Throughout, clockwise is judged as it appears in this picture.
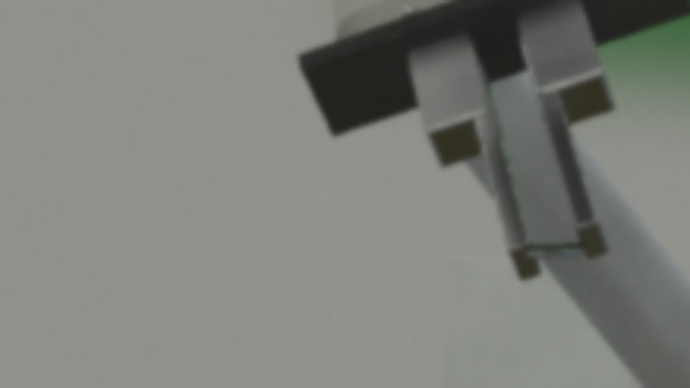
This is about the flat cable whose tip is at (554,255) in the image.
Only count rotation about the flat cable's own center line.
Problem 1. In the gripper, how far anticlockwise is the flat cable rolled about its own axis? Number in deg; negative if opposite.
-17
